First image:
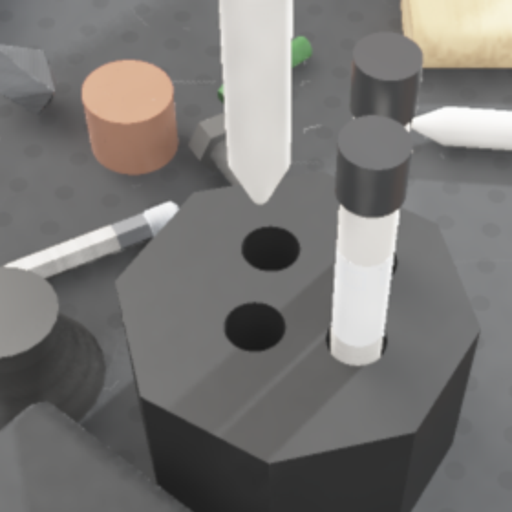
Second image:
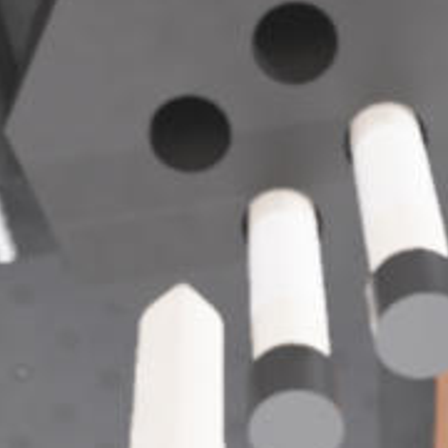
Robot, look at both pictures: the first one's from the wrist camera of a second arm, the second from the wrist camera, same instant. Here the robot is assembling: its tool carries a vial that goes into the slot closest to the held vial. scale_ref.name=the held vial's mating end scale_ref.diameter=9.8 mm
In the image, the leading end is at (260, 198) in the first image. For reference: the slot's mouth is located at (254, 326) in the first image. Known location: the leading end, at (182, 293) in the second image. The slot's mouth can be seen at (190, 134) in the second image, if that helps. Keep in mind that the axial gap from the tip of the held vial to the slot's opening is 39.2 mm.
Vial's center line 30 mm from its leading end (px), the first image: (256, 52)
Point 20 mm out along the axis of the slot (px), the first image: (252, 260)
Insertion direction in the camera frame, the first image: [-0.06, 0.52, 0.85]
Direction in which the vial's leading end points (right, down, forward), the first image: [-0.06, 0.52, 0.85]
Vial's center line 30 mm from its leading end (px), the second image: (177, 434)
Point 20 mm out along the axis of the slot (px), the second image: (188, 199)
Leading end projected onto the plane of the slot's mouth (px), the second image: (187, 155)
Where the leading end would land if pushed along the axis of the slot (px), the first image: (263, 338)
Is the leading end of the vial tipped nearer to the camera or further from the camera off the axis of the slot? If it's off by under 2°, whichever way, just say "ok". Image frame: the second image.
ok
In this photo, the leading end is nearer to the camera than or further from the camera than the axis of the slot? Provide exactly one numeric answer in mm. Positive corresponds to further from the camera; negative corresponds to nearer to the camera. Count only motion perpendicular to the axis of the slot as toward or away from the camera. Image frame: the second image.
+3.3
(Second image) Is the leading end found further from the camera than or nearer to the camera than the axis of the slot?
Further
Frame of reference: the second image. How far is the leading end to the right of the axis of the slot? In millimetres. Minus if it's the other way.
-0.3
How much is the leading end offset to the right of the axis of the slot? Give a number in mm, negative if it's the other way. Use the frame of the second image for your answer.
-0.3
